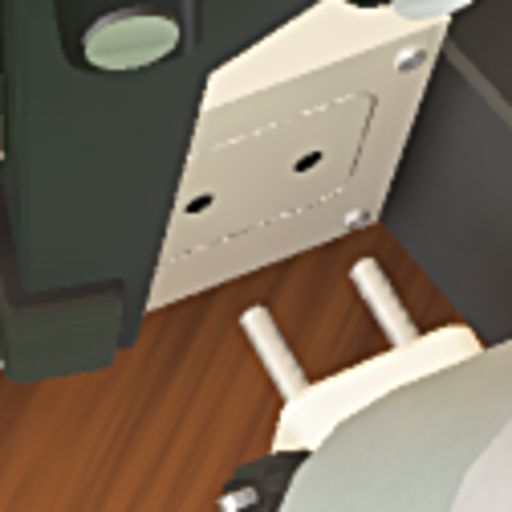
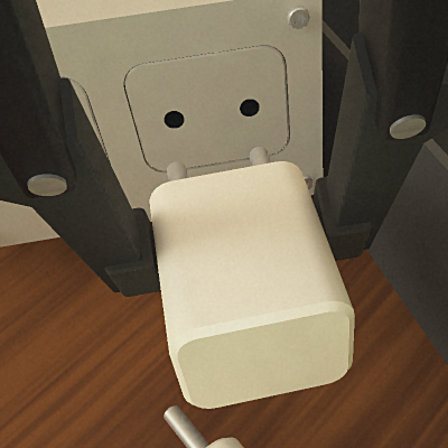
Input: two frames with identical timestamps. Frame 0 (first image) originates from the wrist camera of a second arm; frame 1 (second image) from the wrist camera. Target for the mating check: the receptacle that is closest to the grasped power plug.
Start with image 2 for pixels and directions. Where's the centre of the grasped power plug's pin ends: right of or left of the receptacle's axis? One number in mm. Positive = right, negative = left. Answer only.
-0.8
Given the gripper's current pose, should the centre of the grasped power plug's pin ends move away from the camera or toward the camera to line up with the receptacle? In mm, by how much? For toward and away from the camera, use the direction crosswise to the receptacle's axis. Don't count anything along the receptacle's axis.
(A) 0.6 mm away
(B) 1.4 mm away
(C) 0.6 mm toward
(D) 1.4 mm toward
B
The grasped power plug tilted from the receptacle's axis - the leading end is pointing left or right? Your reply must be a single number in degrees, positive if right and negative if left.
-2
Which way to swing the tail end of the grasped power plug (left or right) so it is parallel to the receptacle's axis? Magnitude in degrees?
left, 2°
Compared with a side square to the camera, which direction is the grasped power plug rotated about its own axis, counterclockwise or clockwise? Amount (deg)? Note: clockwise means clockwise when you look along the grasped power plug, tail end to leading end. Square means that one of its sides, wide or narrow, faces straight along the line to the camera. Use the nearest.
clockwise, 4°
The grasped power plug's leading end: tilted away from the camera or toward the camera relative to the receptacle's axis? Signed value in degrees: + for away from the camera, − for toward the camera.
1
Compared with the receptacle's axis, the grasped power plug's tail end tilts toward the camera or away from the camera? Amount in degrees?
toward, 1°
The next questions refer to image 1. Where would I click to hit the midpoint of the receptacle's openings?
(253, 182)
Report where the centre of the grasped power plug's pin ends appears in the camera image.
(306, 288)
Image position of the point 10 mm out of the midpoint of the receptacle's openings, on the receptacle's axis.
(281, 235)
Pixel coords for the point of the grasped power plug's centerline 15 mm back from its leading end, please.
(353, 369)
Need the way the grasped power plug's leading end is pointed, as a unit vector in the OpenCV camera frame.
[-0.43, -0.85, 0.30]
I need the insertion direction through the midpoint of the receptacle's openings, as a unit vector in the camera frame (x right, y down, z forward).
[-0.40, -0.87, 0.28]
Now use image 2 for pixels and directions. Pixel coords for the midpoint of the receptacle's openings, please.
(212, 113)
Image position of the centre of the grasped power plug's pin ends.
(217, 160)
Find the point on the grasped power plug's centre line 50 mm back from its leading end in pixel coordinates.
(258, 325)
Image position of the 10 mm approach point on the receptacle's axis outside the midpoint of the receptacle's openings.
(216, 138)
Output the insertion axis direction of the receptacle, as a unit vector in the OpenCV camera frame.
[-0.18, -0.79, 0.58]
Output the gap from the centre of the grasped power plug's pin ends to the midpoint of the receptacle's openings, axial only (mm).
20.3 mm
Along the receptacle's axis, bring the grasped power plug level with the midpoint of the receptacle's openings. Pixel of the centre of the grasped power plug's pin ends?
(207, 109)
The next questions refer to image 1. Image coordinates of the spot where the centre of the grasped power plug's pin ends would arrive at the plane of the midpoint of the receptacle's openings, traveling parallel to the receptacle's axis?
(249, 180)
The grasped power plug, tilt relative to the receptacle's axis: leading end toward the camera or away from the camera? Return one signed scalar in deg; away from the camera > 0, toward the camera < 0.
1
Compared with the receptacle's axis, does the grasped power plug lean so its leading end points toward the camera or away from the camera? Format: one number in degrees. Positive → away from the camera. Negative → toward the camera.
1
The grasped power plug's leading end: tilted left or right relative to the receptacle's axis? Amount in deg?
left, 2°
